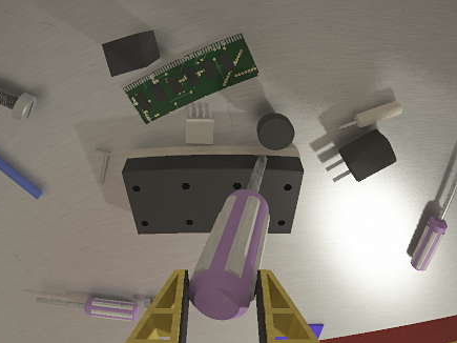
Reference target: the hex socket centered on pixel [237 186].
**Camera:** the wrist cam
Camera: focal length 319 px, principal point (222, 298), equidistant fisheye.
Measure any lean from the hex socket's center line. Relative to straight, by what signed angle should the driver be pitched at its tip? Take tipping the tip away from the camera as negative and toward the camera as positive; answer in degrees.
+14°

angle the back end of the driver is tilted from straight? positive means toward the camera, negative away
+14°

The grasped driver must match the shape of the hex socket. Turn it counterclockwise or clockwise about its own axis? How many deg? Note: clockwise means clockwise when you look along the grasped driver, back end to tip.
Unclear from this view: probably between 21 degrees clockwise and 16 degrees counterclockwise. I'd look again from closer, or from another side.

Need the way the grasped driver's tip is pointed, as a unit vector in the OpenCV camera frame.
[0.21, -0.69, 0.69]

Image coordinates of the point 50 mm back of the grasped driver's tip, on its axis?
(253, 188)

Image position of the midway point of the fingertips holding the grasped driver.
(222, 280)

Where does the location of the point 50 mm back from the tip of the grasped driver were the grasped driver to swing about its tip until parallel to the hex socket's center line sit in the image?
(270, 205)

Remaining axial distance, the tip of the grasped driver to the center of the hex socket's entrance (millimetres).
10.9 mm

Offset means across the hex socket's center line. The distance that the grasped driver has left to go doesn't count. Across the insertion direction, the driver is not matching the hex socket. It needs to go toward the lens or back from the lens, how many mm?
Back from the lens, 30.0 mm.

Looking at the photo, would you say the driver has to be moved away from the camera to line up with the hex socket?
Yes

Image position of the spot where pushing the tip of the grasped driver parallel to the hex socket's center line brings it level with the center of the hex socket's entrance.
(261, 150)

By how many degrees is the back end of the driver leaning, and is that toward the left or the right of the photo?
10°, toward the left.

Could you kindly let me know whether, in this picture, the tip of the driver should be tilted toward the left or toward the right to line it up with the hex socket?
The tip should be tilted toward the left.

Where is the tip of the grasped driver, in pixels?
(262, 158)

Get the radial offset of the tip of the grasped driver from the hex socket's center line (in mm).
36.2 mm
